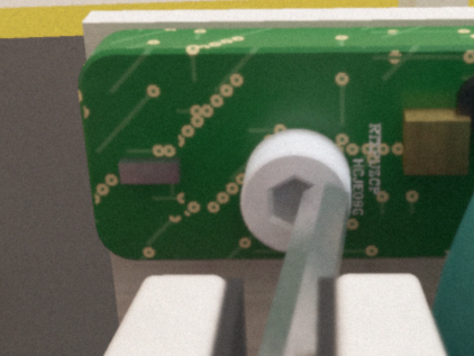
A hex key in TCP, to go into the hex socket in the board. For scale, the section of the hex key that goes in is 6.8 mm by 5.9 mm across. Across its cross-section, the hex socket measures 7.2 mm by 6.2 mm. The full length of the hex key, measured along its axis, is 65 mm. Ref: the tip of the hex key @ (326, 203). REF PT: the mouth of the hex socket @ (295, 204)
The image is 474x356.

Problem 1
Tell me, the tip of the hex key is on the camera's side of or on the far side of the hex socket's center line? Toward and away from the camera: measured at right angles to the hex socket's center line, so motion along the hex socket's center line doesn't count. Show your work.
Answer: Tip at (326, 203), hex socket at (295, 204)
Gap along the axis ≈ 1.8 mm
Pushed straight in, it lands at (326, 197)
Its miss has a component of 8.4 px towards the camera
Scale that way ≈ 6.93 px/mm
Offset = 8.4 / 6.93 = 1.2 mm
=> camera's side
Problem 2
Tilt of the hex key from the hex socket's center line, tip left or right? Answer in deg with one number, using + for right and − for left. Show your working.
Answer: Tip at (326, 203)
30 mm back along its center line: (303, 307)
If it were straight, that would be at (324, 312)
The difference has a component of 21.8 px left
At about 9.32 px/mm, that's 21.8 / 9.32 = 2.3 mm
Its tail end leans asin(2.3 / 30) = 4° that way, so its tip points right
=> 4
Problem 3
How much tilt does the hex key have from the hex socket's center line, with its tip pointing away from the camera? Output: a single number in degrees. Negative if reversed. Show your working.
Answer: If it were straight, the hex key would be seen about 23° from end-on
It's seen about 22° from end-on
Its tail end leans 23 - 22 = 1° towards the camera, so its tip points away from the camera
=> 1
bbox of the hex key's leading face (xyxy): [307, 183, 345, 222]
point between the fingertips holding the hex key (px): (282, 343)
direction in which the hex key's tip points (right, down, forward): [0.09, -0.47, 0.88]
